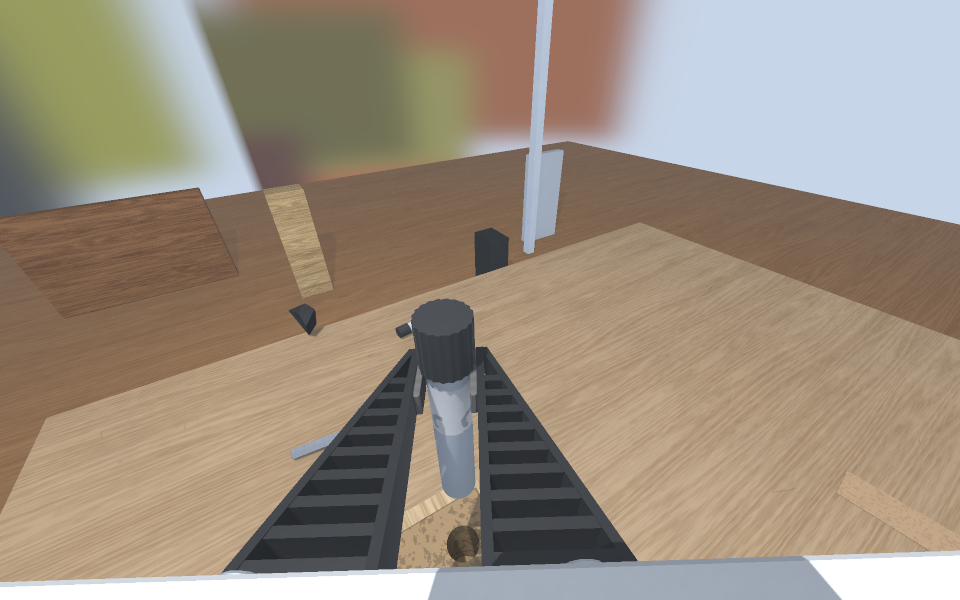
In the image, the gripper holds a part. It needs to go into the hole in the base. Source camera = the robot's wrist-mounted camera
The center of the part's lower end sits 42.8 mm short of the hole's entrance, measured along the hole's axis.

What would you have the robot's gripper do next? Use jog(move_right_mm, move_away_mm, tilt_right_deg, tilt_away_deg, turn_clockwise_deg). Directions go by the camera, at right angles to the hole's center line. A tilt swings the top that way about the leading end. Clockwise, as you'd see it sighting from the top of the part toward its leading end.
jog(-0.6, -0.4, 0, 0, 0)
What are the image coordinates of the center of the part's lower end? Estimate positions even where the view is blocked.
[458, 483]
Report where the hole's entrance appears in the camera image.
[463, 543]
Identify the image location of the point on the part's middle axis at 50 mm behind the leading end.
[447, 371]
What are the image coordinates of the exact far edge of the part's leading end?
[457, 469]
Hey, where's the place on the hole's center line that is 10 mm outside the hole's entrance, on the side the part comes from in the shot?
[461, 531]
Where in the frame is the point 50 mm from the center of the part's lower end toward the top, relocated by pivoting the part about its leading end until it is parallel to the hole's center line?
[447, 371]
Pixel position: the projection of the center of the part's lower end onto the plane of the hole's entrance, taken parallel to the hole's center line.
[464, 542]
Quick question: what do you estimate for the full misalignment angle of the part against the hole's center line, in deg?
0 degrees
